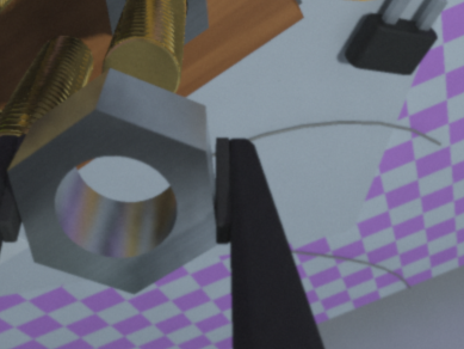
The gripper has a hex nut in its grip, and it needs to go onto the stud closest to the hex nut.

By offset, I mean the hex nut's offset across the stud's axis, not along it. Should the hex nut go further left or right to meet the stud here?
left
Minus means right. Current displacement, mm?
-1.0 mm
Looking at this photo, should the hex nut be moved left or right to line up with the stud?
It should be moved left.
